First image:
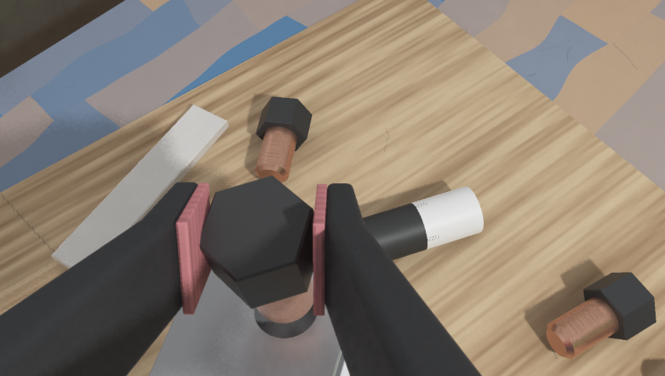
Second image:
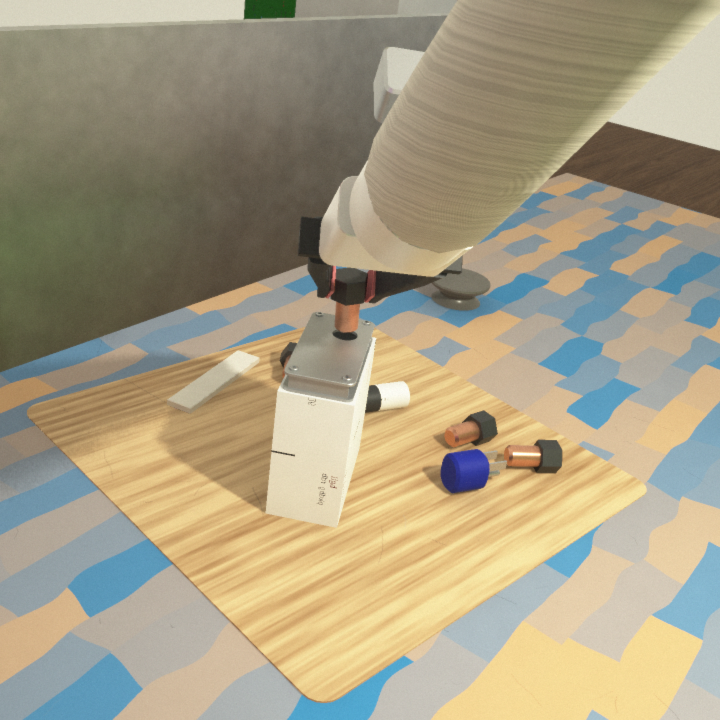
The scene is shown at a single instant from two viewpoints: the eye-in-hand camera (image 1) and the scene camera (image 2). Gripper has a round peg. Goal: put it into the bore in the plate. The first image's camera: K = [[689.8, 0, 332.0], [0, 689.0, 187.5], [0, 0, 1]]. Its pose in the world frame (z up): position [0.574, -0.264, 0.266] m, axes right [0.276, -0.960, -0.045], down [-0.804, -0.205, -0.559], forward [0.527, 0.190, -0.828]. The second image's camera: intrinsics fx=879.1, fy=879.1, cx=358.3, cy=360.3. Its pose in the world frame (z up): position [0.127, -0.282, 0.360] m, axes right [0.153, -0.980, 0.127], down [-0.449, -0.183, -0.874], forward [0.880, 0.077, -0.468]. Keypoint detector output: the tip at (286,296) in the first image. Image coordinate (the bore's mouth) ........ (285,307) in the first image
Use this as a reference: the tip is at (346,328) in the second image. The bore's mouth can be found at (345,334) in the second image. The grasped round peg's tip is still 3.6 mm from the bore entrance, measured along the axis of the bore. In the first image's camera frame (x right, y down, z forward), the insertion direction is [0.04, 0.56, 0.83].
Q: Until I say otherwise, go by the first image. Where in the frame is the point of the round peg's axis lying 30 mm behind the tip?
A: (262,244)
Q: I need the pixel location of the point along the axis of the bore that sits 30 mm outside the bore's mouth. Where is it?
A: (272,250)
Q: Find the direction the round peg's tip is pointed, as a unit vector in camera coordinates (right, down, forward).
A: [0.11, 0.50, 0.86]
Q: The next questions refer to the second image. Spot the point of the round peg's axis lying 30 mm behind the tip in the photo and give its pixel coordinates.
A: (349,287)
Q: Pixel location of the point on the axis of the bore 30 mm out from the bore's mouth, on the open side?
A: (350,292)
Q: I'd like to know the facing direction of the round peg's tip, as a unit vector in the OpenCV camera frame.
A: [-0.07, 0.84, 0.53]
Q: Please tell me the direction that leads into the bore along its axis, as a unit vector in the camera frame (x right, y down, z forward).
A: [-0.13, 0.87, 0.47]
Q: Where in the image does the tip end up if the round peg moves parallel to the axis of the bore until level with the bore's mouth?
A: (345,333)
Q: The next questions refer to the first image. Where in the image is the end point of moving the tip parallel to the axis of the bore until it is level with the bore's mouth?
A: (287,302)
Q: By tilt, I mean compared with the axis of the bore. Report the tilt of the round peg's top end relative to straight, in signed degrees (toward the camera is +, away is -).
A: +3°
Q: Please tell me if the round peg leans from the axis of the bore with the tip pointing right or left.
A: Right
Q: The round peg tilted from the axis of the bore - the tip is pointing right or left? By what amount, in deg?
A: Right, 4°
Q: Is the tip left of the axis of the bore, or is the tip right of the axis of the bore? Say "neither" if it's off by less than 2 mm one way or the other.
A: neither
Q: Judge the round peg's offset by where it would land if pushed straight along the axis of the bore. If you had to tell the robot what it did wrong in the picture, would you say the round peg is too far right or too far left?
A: I'd say it's too far right.
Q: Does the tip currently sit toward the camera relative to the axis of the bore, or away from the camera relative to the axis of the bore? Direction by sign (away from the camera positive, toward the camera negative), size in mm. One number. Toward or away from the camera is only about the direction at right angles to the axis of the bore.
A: +1
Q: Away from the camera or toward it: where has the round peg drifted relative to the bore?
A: Away from it
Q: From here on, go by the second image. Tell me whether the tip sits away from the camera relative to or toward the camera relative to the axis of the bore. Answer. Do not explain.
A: Away
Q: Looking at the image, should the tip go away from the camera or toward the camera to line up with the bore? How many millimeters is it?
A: Toward, 1 mm
